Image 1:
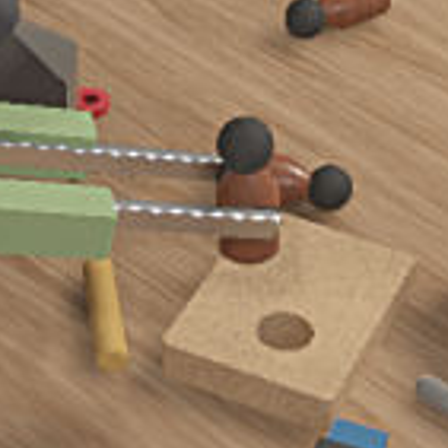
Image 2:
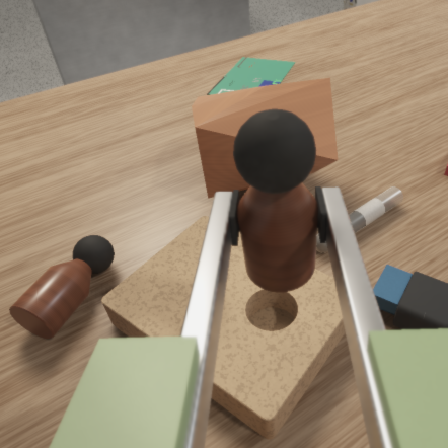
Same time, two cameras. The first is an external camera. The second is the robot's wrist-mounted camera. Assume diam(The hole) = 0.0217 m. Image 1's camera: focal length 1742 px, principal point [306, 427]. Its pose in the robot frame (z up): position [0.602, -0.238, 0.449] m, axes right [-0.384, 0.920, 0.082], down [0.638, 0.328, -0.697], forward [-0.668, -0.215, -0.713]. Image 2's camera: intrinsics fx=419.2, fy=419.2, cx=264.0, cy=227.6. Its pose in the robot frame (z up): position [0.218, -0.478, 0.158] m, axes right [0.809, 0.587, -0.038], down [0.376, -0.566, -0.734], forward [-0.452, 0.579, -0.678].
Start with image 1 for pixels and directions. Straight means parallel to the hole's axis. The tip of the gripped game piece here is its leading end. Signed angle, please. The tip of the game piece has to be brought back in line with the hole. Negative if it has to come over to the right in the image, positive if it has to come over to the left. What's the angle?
5.0°
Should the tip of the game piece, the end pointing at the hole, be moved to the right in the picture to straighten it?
No
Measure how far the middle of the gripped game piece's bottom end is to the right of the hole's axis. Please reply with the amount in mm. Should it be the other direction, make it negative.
-15.3
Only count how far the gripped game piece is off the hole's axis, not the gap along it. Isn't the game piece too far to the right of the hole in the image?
No
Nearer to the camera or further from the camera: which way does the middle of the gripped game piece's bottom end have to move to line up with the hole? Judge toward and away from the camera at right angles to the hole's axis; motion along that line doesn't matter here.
further
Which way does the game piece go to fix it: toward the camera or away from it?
Away from the camera, 8.1 mm.
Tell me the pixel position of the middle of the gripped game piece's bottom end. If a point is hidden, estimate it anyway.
[249, 246]
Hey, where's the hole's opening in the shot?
[284, 331]
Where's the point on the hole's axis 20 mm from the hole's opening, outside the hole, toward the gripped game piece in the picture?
[288, 290]
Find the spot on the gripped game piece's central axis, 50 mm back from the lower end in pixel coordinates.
[244, 127]
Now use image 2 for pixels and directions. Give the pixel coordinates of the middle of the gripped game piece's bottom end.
[280, 264]
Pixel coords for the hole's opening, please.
[271, 308]
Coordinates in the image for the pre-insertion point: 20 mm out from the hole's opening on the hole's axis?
[270, 276]
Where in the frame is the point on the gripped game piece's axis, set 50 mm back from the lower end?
[273, 125]
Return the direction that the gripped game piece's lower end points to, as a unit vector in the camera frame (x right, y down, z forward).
[0.06, 0.67, 0.74]
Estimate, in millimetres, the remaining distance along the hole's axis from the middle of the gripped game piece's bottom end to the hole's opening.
45.6 mm
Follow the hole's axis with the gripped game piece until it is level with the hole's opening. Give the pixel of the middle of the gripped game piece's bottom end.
[281, 344]
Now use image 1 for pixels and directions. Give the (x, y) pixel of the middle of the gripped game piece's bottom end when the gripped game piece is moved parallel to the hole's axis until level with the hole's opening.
[241, 342]
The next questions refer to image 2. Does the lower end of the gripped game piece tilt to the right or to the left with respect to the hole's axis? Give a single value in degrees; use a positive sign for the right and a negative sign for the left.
1.2
